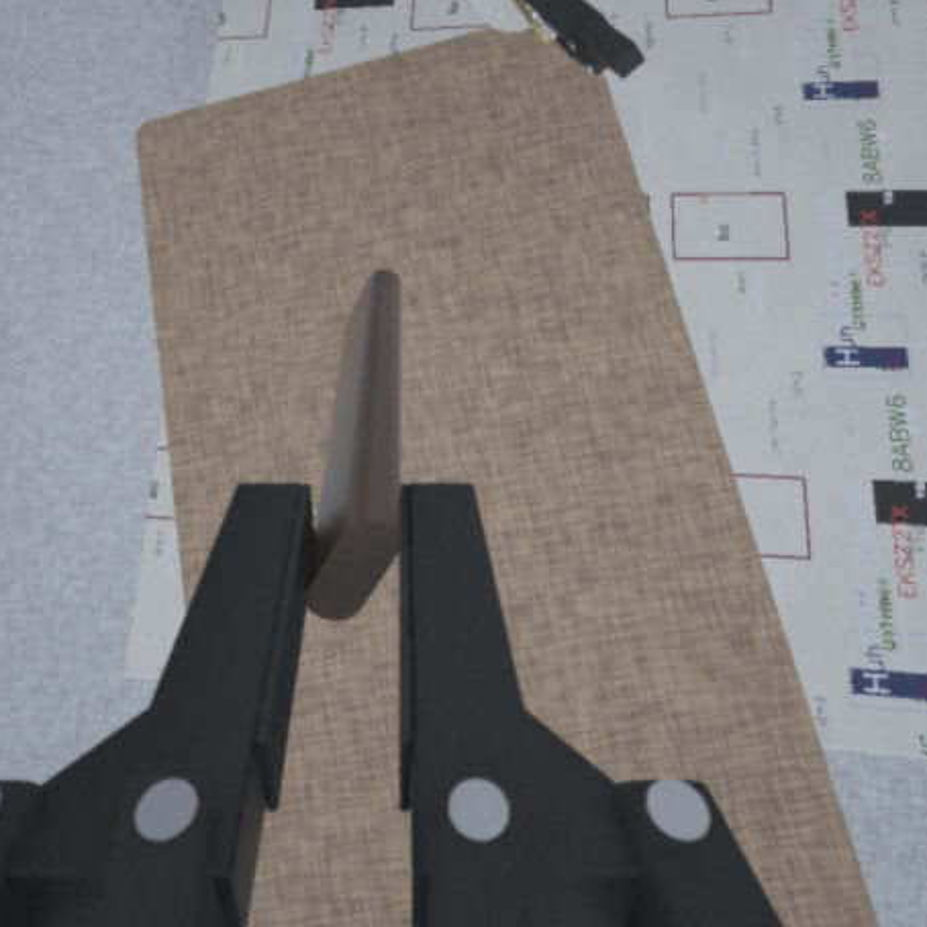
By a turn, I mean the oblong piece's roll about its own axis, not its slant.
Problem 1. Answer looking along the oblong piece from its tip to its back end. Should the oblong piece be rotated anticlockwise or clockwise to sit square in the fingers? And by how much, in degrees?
clockwise, 26.2 degrees
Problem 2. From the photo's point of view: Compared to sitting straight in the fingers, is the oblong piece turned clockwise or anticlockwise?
clockwise
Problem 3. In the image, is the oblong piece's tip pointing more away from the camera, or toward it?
away
